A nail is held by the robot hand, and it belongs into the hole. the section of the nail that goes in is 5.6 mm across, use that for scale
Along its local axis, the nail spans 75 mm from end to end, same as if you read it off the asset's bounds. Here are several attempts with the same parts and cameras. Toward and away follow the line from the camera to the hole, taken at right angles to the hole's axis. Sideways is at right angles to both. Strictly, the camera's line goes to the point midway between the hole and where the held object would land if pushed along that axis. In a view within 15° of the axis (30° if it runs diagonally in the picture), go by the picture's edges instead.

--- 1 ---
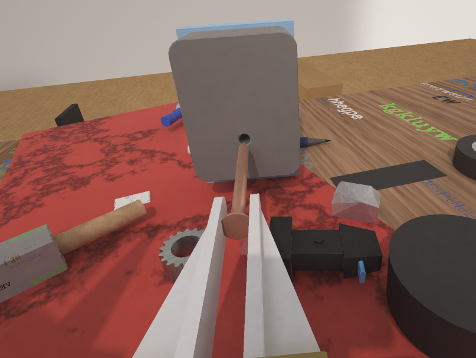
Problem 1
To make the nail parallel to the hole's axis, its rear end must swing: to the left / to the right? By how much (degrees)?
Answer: 0°
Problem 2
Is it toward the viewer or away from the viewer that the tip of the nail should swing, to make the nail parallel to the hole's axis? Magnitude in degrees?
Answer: 0°
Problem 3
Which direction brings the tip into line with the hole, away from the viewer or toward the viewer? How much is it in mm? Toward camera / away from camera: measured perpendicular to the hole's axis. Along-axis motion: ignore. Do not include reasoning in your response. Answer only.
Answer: 0.0 mm
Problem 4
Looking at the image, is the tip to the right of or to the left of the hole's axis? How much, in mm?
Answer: 0.0 mm
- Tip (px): (244, 142)
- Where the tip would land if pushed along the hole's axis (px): (244, 139)

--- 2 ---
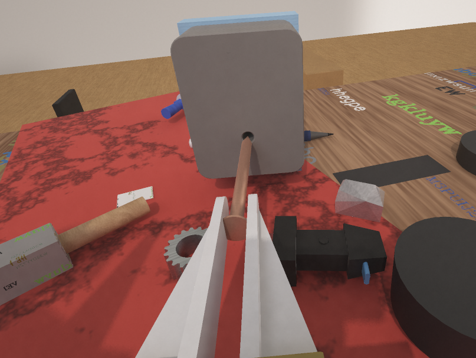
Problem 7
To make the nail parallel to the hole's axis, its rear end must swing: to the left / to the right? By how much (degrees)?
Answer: 2° right
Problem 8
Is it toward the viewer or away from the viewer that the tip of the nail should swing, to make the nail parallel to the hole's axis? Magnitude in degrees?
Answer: 1° away
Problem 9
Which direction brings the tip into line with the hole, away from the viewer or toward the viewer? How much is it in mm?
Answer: 1.6 mm away
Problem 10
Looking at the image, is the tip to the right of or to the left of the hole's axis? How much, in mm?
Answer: 0.3 mm left
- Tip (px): (247, 136)
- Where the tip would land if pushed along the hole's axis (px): (247, 135)

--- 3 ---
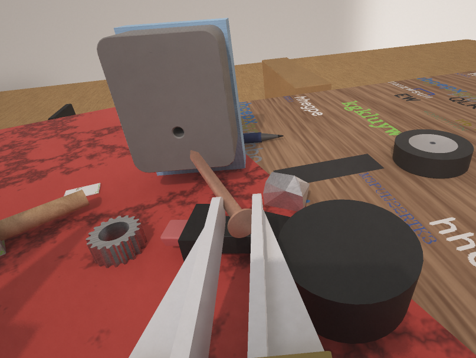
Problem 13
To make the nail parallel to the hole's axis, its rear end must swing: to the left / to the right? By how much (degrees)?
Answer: 21° left
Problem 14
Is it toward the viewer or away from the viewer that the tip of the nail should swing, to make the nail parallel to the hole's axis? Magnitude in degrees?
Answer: 15° toward
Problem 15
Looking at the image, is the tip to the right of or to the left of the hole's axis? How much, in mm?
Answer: 11.2 mm right
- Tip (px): (191, 150)
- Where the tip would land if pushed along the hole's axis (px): (197, 134)

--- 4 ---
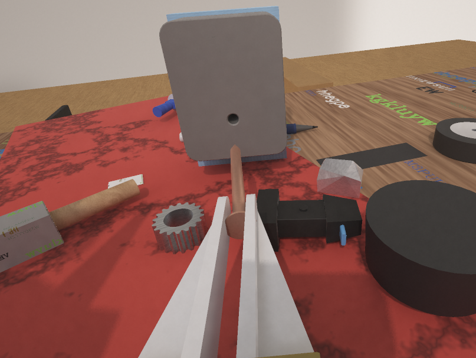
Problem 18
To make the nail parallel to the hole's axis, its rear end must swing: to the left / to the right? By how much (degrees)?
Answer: 4° left
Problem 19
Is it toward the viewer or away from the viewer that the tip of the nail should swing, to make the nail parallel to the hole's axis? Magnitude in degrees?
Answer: 2° toward
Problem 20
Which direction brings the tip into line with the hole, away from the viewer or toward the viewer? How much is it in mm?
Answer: 8.7 mm toward
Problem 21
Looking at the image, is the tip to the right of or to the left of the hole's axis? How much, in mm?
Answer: 2.6 mm right
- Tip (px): (234, 145)
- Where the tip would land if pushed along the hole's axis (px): (235, 132)

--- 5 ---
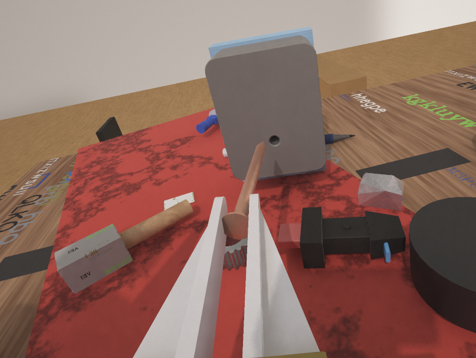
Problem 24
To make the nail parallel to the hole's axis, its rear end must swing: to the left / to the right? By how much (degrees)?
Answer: 6° right
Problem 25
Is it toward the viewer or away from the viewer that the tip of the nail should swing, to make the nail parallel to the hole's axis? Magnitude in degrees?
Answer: 0°
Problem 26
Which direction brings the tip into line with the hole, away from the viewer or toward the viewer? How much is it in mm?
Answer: 9.4 mm away
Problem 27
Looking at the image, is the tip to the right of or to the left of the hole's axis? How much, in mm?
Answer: 7.1 mm left
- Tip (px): (263, 141)
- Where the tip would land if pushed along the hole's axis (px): (264, 127)
